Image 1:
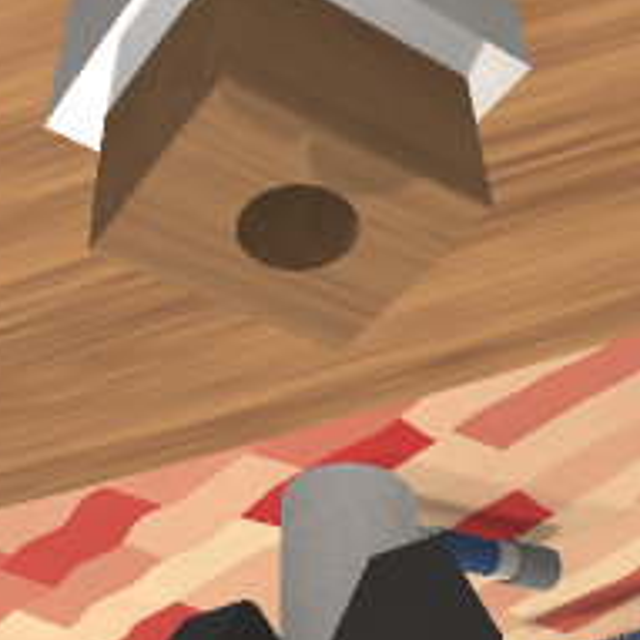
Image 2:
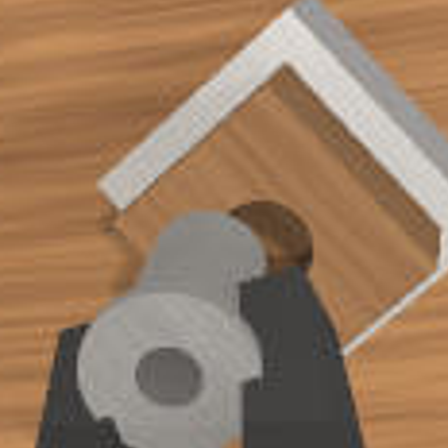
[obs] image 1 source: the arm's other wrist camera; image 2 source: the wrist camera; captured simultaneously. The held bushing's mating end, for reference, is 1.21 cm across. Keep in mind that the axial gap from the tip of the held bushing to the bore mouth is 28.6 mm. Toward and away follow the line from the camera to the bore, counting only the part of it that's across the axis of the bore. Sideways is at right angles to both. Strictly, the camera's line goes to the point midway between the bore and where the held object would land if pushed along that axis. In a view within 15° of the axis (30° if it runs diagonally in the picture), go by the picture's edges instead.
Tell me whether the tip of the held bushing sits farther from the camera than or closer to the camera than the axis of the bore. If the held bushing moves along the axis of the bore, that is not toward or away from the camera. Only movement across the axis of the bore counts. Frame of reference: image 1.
farther
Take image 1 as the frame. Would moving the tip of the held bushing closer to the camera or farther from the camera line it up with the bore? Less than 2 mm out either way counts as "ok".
closer
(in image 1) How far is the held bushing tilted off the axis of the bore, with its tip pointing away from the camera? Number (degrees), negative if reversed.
5
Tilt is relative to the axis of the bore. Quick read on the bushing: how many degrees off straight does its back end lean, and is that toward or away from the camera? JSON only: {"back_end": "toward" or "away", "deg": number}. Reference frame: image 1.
{"back_end": "toward", "deg": 5}
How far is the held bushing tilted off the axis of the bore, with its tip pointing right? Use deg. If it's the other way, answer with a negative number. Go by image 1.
4
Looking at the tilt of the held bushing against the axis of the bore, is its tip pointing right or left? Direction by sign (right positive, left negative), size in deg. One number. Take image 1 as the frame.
4
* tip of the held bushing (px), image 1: (348, 502)
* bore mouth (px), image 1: (297, 229)
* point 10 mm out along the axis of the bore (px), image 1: (302, 306)
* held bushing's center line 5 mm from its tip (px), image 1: (349, 549)
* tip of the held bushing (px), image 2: (208, 263)
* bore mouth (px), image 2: (263, 248)
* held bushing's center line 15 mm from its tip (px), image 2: (189, 319)
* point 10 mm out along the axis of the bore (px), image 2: (251, 270)
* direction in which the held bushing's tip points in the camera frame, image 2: [0.09, -0.09, 0.99]
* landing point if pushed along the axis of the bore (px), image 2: (250, 202)
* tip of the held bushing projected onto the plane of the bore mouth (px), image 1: (326, 264)
